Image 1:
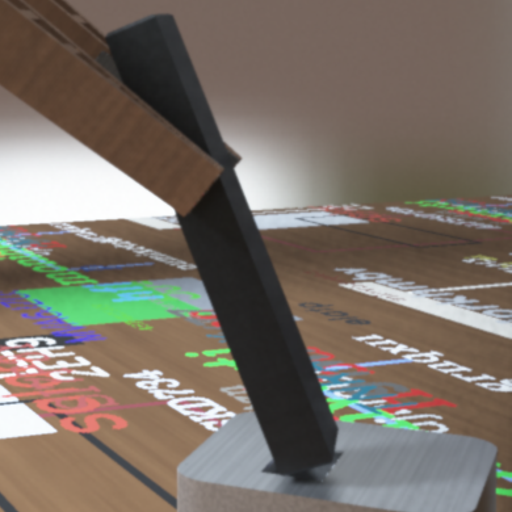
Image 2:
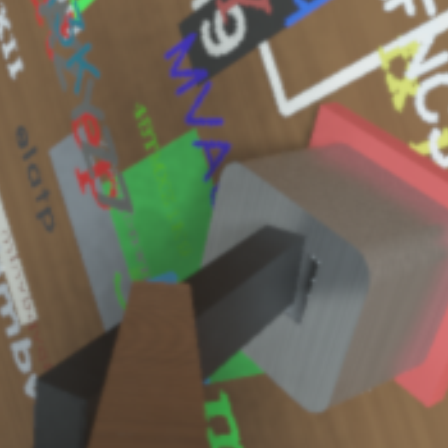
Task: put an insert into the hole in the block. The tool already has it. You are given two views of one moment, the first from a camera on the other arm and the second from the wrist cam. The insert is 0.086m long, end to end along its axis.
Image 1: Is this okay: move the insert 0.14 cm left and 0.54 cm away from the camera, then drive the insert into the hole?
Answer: No. Swing the insert's rear end 22° right, pivoting on its tip. Twist it 9° clockwise, as seen from its rear end. Then make that move, and slide it straight in.
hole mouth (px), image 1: (303, 461)
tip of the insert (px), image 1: (311, 454)
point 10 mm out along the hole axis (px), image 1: (304, 409)
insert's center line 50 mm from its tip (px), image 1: (210, 203)
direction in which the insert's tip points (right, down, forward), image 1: [0.37, 0.93, -0.01]
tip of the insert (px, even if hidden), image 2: (281, 262)
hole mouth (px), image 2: (293, 282)
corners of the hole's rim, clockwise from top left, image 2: (287, 239), (317, 263), (299, 324), (270, 300)
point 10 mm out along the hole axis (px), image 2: (262, 292)
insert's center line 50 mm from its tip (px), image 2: (173, 346)
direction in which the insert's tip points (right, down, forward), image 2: [0.47, -0.33, 0.82]
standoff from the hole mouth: 0.31 cm
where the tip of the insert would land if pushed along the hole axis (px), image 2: (291, 259)
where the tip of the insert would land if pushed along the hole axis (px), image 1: (311, 471)
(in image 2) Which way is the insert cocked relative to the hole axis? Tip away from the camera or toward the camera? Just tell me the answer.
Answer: away
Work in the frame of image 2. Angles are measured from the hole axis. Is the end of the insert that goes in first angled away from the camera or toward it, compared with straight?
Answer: away
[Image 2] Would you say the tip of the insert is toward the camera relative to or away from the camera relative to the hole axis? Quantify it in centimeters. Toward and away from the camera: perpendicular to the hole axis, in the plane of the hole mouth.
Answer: toward, 0.17 cm
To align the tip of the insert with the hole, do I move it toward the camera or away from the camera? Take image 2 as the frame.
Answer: away
